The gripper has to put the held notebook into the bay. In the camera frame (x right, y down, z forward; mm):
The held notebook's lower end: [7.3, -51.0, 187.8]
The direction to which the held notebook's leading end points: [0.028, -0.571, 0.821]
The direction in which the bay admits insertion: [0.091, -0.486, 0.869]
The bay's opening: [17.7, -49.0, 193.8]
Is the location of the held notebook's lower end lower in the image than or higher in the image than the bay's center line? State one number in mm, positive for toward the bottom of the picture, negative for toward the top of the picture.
-5

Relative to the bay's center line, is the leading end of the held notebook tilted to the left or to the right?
left

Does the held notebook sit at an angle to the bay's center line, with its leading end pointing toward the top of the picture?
yes

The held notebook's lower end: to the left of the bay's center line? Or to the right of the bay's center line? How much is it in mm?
10 mm left
